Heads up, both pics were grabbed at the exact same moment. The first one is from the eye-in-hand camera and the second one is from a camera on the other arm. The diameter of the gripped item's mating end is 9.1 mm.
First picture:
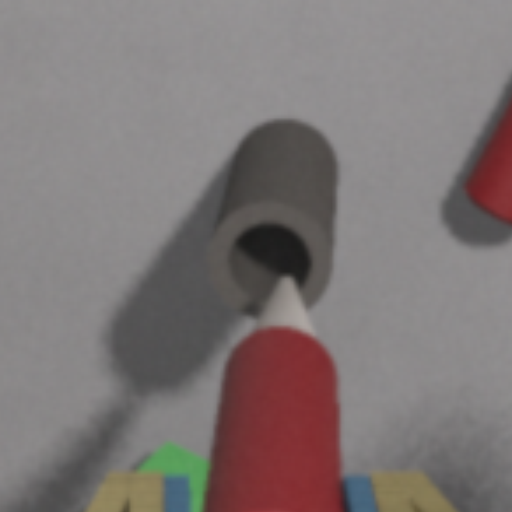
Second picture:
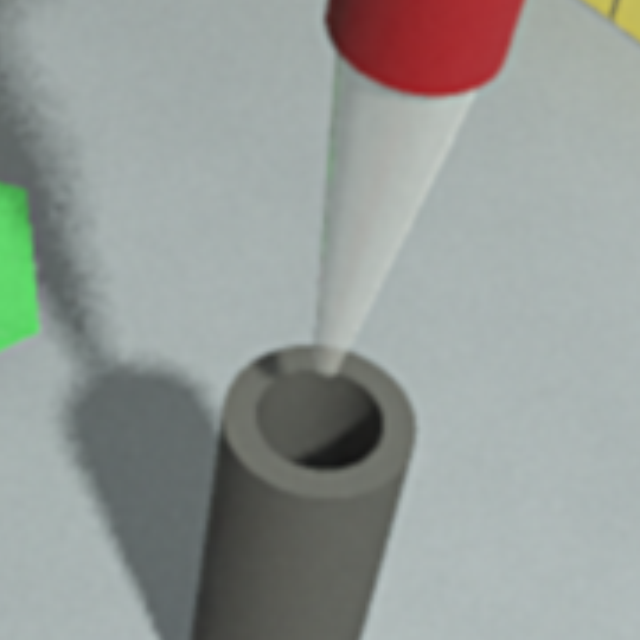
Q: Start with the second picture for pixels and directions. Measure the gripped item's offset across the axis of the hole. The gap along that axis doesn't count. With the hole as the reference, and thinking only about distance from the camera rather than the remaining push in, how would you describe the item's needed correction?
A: Further from the camera

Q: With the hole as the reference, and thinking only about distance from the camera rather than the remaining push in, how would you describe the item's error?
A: Closer to the camera than the target

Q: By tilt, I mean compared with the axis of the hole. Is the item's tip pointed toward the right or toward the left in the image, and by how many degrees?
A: Toward the left, 2.6°

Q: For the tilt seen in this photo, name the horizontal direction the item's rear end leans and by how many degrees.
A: Right, 2.6°

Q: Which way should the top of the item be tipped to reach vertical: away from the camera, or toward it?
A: away

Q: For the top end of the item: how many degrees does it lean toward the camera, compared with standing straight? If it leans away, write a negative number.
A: +2.8°
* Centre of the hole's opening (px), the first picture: (270, 262)
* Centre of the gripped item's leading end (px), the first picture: (286, 284)
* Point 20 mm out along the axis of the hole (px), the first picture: (259, 323)
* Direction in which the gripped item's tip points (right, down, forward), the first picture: [0.11, -0.14, 0.98]
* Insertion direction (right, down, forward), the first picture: [0.13, -0.20, 0.97]
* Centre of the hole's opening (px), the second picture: (320, 419)
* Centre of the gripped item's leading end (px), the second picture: (325, 364)
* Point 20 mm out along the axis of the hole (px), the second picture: (357, 234)
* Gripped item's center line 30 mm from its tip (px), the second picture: (408, 62)
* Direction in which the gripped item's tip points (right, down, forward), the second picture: [-0.09, 0.53, 0.84]
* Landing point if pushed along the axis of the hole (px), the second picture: (310, 441)
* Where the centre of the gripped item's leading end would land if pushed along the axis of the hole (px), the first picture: (289, 258)
